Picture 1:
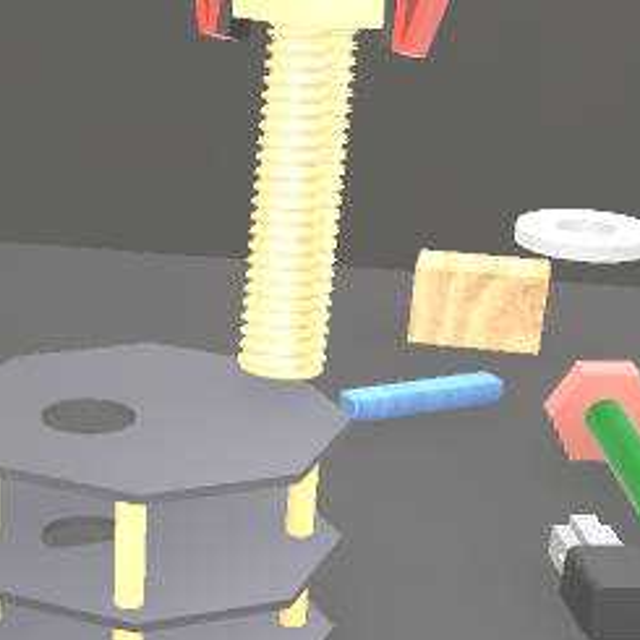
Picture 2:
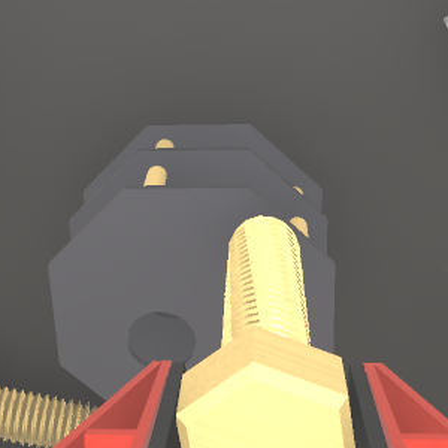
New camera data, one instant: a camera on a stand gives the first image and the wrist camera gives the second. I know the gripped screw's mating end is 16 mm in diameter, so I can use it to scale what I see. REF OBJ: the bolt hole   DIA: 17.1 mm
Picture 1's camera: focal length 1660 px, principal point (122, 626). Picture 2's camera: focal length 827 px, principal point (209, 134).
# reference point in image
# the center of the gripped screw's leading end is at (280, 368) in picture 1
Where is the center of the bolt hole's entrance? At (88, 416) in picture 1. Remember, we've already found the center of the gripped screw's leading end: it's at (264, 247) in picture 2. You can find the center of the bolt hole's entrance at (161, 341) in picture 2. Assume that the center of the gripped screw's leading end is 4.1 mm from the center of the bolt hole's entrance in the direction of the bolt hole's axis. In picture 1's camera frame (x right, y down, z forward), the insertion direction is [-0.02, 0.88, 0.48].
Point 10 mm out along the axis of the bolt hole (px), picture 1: (88, 361)
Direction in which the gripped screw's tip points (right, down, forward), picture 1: [-0.05, 0.91, 0.42]
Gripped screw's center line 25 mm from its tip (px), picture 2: (265, 299)
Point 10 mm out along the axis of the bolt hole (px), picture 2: (156, 366)
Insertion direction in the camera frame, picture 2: [0.06, -0.35, 0.93]
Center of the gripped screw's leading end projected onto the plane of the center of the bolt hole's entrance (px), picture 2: (263, 238)
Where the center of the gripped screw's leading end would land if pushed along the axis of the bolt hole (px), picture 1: (279, 389)

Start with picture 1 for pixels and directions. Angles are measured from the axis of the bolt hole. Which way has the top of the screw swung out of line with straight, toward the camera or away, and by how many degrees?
Away from the camera, 4°

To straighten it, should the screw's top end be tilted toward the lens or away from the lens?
Toward the lens, 4 degrees.

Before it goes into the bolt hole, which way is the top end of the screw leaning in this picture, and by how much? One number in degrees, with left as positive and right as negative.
-2°

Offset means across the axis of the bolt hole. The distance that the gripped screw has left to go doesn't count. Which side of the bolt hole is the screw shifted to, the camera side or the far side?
The far side, 16.6 mm.

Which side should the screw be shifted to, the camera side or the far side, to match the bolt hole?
The camera side, 16.6 mm.

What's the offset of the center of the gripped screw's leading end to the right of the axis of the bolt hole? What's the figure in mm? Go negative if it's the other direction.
+34.1

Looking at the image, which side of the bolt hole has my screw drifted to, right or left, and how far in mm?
Right, 34.1 mm
